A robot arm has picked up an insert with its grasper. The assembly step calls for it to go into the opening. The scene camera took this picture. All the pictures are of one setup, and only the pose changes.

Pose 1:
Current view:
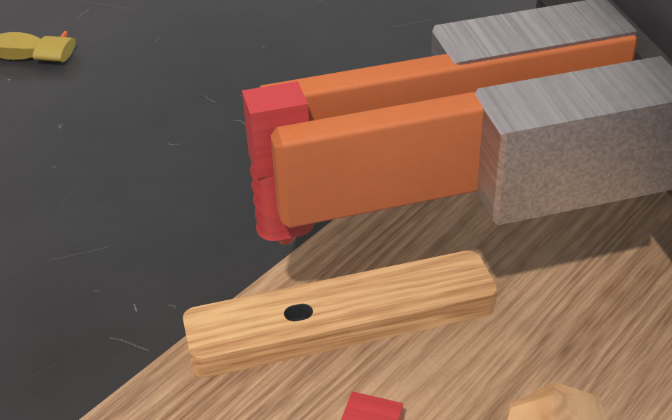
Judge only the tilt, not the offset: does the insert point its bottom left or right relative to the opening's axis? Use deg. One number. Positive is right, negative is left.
0

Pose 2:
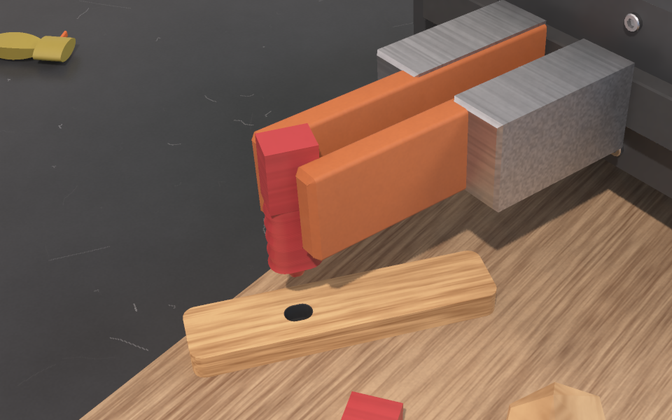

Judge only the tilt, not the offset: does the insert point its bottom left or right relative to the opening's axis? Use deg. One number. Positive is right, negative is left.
0

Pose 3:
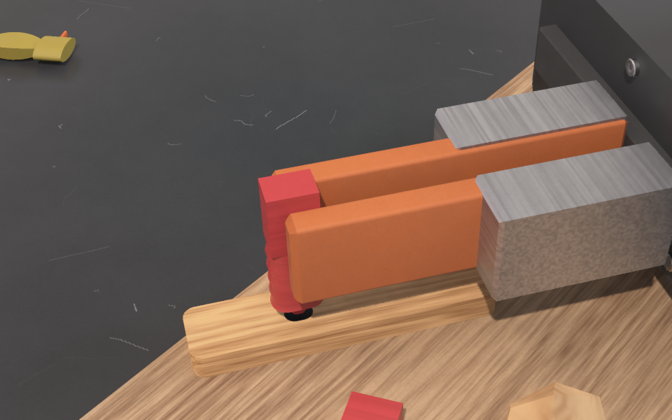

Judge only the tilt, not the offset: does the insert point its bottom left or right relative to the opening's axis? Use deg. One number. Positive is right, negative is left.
0
